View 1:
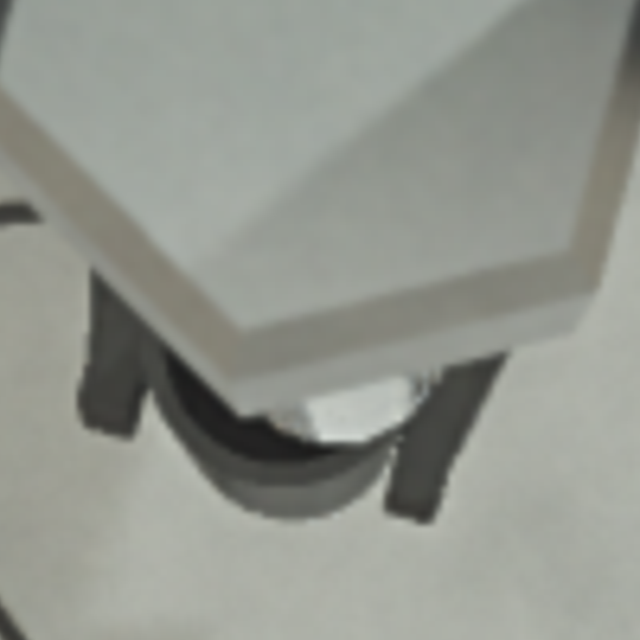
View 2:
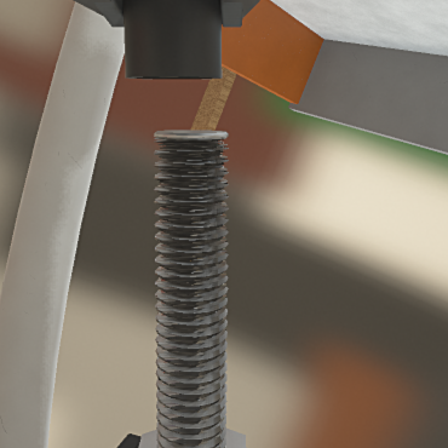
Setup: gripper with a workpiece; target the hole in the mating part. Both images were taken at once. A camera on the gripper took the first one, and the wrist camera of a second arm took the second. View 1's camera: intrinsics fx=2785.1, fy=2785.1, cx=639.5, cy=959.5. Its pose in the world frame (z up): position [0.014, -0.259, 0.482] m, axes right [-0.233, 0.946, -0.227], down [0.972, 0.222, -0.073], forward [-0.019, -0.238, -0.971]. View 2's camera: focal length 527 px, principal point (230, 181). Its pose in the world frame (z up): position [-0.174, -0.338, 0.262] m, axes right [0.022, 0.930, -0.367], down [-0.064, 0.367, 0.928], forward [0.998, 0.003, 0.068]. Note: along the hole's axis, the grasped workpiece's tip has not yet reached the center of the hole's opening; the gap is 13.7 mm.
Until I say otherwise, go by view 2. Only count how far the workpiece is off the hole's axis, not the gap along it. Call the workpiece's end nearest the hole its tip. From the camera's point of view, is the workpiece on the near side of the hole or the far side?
The near side.
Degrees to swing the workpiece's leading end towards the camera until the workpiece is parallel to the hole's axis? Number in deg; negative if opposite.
+1
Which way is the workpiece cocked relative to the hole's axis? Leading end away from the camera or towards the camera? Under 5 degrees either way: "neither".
neither
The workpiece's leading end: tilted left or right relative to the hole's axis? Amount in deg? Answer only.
1 degree right
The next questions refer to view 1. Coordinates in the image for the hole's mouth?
(280, 347)
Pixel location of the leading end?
(333, 327)
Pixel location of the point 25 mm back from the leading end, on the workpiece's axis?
(332, 281)
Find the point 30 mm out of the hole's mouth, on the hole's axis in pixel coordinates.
(273, 306)
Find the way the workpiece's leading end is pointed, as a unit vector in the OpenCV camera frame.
[-0.11, -0.08, 0.99]
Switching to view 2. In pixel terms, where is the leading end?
(191, 131)
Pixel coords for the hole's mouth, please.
(174, 78)
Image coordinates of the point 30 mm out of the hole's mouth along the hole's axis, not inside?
(176, 192)
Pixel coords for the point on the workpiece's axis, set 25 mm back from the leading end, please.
(191, 225)
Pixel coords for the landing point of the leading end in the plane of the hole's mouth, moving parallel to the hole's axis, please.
(190, 77)
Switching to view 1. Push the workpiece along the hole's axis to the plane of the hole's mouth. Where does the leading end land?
(333, 345)
